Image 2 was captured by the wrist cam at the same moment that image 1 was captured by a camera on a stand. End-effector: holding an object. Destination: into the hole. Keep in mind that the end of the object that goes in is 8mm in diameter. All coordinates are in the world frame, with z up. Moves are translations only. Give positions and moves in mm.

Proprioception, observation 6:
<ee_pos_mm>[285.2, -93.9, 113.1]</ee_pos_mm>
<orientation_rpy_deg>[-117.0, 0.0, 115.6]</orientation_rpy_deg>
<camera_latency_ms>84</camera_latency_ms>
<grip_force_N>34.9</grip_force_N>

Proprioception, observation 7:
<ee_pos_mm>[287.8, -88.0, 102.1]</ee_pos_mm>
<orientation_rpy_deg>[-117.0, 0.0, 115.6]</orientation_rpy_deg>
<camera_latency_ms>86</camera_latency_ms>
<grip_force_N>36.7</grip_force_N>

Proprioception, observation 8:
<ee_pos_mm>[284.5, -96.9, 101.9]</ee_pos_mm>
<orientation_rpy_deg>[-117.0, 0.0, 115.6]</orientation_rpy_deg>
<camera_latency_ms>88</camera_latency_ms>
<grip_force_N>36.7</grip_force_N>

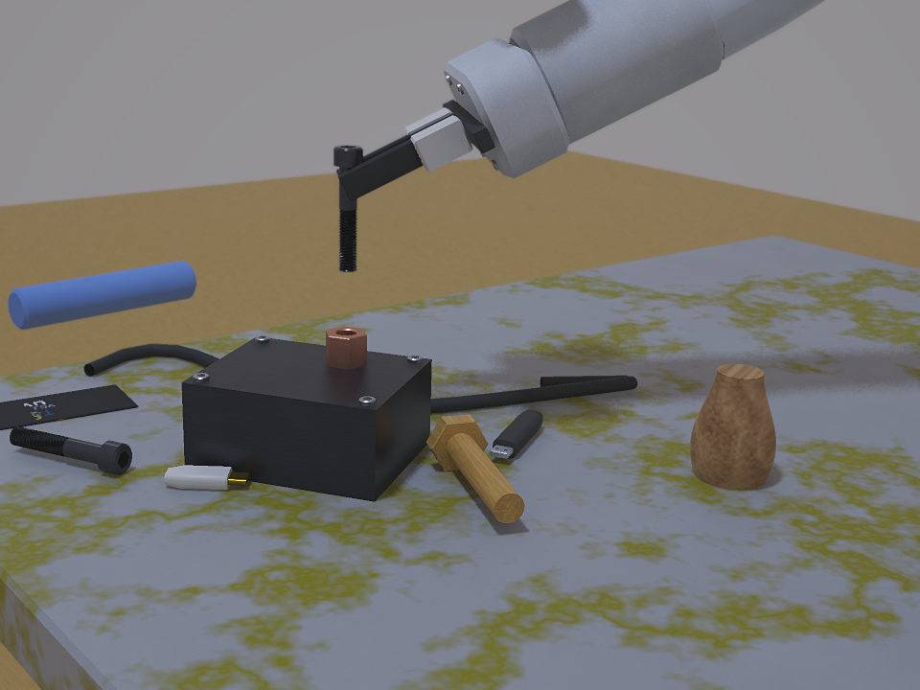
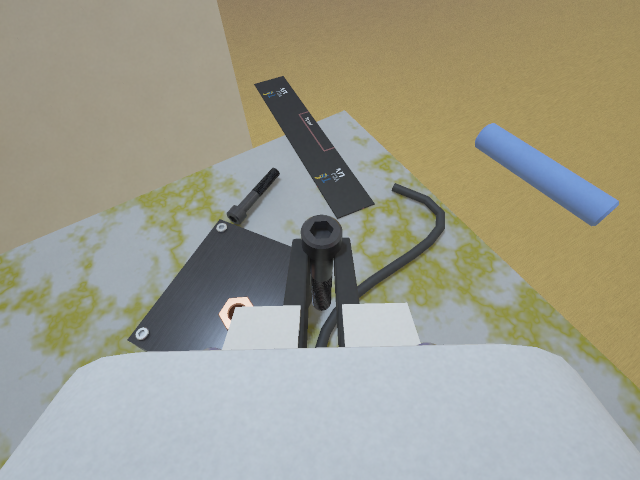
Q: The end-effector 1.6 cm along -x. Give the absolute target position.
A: [268.5, -96.9, 101.9]
